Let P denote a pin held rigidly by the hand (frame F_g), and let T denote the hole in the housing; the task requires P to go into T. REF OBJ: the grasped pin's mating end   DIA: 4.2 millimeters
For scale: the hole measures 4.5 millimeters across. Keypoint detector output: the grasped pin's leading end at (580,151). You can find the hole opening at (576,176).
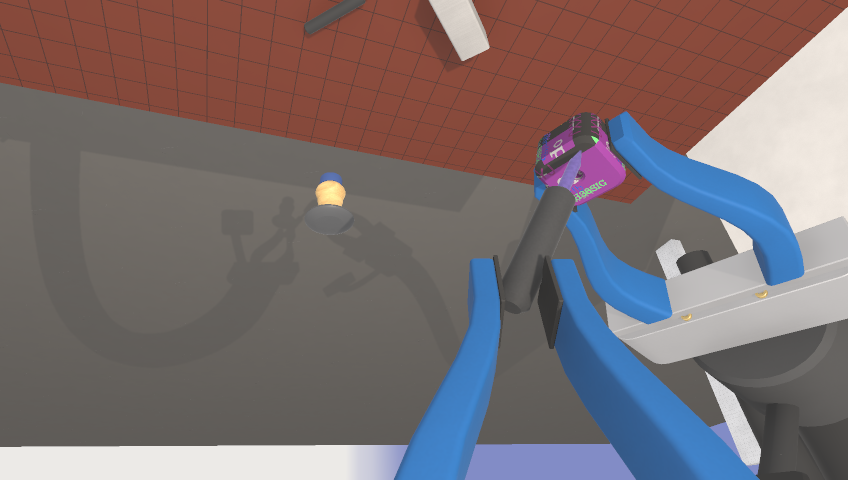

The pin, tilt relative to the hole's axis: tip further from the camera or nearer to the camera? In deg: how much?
Nearer, 9°
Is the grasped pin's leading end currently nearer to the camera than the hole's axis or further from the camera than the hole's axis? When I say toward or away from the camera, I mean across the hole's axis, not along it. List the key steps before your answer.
Tip at (580,151), hole at (576,176)
Gap along the axis ≈ 0.9 mm
Pushed straight in, it lands at (580,149)
Its miss has a component of 26.9 px nearer to the camera
Scale that way ≈ 2.28 px/mm
Offset = 26.9 / 2.28 = 11.8 mm
Final answer: Nearer
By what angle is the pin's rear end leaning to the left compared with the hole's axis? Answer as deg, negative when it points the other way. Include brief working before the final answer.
Tip at (580,151)
50 mm back along its center line: (530,262)
If it were straight, that would be at (578,251)
The difference has a component of 49.2 px to the left
At about 3.54 px/mm, that's 49.2 / 3.54 = 13.9 mm
Its rear end leans asin(13.9 / 50) = 16° that way, so its tip points to the right
Final answer: 16
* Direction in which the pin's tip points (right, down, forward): [0.46, -0.75, 0.47]
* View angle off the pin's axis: 45°
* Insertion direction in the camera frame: [0.23, -0.68, 0.69]
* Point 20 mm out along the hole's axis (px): (575,211)
